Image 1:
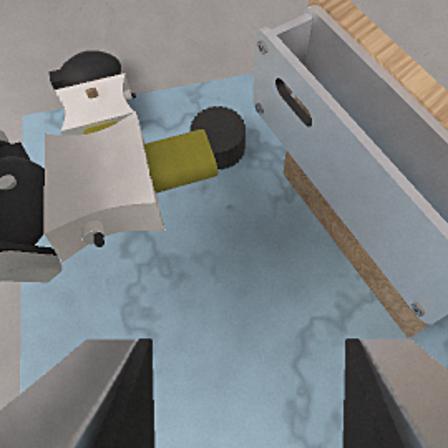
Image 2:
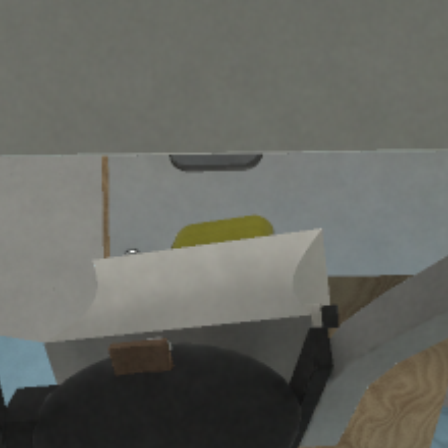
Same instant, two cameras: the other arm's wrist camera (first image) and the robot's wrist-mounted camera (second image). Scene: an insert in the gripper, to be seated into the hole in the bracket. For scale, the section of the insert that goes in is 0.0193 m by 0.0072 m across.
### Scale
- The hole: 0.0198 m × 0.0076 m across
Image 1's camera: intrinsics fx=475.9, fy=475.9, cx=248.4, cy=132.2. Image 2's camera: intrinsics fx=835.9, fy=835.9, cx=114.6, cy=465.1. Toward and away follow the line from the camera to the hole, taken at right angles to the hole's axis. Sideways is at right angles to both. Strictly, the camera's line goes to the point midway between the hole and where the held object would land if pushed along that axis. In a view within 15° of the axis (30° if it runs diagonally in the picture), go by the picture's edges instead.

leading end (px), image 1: x=210, y=151
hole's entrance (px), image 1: x=293, y=102
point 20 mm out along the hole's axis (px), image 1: x=241, y=129
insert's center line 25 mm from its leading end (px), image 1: x=133, y=172
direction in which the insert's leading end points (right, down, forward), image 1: [0.95, -0.25, 0.17]
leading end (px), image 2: x=224, y=236
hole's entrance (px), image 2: x=216, y=151
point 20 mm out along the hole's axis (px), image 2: x=227, y=185
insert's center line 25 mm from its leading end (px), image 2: x=204, y=295
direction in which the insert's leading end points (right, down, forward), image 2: [0.24, -0.62, 0.75]
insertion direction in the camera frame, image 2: [-0.01, -0.63, 0.78]
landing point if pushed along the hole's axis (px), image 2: x=209, y=178
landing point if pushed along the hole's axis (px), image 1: x=289, y=110
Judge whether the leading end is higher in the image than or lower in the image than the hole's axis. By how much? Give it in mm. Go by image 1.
2 mm lower
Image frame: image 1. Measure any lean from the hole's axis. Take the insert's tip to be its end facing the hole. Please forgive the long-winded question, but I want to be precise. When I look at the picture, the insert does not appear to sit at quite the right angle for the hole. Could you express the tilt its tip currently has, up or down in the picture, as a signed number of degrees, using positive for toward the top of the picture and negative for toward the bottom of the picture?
-12°
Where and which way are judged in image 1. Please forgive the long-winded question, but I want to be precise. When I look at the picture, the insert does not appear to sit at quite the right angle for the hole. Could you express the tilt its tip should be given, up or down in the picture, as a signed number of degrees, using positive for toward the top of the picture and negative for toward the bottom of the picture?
+12°
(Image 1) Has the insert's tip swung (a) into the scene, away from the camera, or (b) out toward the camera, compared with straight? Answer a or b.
b
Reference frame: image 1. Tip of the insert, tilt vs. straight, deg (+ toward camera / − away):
7°
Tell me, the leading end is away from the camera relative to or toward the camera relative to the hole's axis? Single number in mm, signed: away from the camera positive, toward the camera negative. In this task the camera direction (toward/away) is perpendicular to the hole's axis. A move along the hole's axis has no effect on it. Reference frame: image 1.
6
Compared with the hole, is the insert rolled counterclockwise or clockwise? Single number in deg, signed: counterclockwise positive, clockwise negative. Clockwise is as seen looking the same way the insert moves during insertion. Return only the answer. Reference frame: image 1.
14
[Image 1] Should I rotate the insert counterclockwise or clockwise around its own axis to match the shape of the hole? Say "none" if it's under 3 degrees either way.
clockwise
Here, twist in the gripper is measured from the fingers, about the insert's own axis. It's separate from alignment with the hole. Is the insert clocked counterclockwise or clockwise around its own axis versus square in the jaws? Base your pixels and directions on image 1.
counterclockwise
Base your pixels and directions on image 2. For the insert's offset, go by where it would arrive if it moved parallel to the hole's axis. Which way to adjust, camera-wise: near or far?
Near.
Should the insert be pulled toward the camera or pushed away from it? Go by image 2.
pulled
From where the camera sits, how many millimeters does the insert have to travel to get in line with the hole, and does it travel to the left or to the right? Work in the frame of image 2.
3 mm, to the right
